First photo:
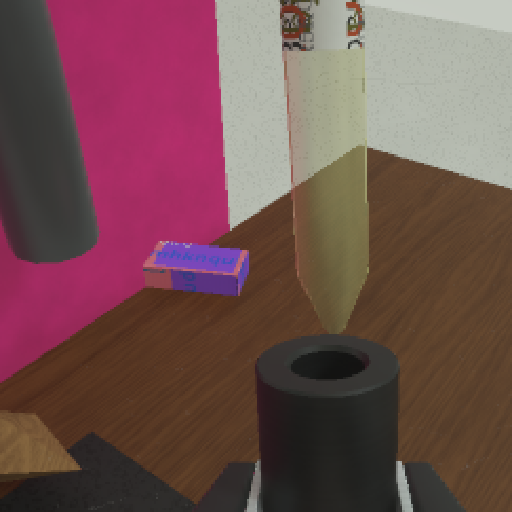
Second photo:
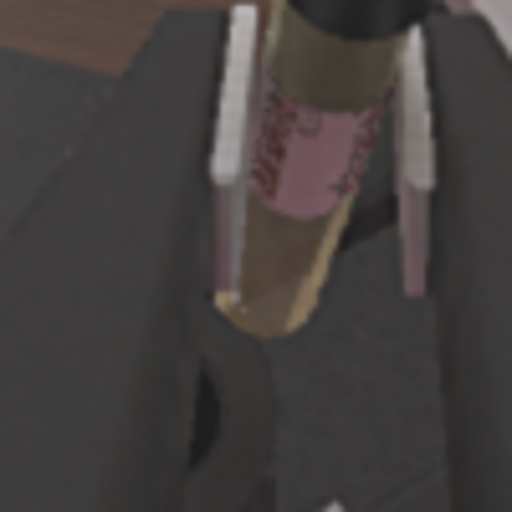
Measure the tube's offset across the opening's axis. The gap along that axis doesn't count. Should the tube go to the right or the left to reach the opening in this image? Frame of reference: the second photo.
The left
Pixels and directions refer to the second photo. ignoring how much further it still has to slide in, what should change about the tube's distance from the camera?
make it closer
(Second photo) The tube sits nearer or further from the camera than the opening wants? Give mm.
Further, 6 mm.
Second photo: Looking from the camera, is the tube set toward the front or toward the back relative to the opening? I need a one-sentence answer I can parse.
It is set toward the back.
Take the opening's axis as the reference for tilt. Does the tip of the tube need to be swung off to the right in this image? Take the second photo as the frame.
Yes.
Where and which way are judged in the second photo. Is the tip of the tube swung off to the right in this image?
No.
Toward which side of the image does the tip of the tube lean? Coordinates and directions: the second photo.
Left
